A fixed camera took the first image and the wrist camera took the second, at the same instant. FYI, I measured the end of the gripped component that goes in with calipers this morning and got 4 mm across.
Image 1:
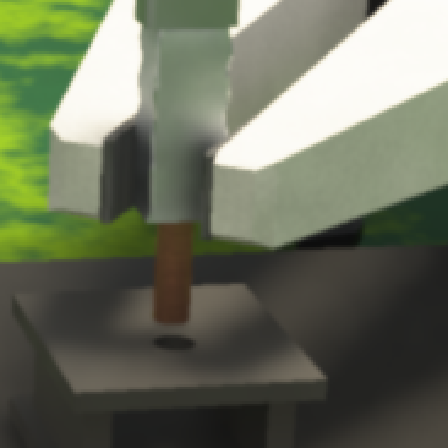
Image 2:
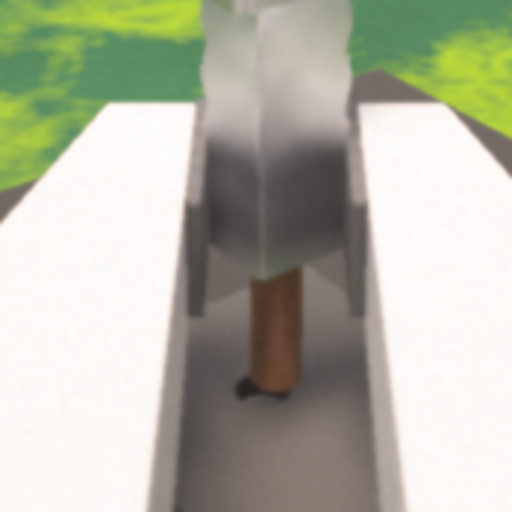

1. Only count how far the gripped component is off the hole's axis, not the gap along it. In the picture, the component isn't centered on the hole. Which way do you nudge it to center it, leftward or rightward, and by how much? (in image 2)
Leftward, 1.0 mm
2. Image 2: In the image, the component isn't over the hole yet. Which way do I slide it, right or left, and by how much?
Left, 1.0 mm
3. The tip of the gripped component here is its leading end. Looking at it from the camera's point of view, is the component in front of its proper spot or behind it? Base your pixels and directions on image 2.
front
